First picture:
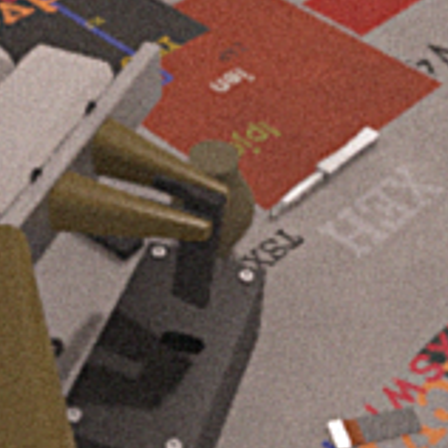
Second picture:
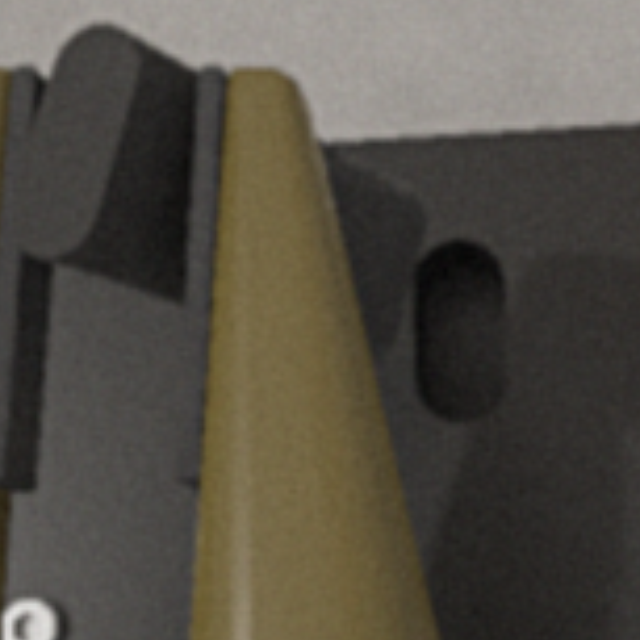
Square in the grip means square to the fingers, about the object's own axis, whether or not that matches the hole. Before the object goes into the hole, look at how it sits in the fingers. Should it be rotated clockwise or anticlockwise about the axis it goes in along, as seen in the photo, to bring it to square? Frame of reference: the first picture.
It should be rotated anticlockwise.
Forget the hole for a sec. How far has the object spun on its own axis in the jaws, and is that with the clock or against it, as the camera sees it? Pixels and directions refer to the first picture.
15 degrees with the clock
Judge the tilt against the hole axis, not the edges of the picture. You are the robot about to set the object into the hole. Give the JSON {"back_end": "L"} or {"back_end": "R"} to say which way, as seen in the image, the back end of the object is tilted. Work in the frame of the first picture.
{"back_end": "R"}
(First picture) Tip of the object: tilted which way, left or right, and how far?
7° to the left
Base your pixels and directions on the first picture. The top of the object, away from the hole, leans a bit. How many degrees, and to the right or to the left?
7° to the right
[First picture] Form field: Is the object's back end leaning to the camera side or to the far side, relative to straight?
The back end leans 18° to the far side.
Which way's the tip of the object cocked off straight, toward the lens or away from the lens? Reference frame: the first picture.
Toward
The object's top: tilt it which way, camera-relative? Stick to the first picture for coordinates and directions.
Toward the camera.
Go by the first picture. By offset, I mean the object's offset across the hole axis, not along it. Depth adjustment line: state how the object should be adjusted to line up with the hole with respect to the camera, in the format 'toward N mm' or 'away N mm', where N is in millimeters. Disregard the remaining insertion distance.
toward 3.9 mm
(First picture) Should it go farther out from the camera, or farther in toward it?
Farther in toward the camera, 3.9 mm.
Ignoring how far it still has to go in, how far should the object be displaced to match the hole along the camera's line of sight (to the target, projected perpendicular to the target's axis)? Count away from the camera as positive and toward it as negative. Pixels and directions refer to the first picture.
-3.9 mm
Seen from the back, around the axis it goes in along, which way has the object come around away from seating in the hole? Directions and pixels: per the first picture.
Clockwise
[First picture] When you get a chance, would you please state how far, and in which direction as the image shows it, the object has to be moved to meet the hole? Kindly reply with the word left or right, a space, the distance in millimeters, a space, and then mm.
left 2.2 mm
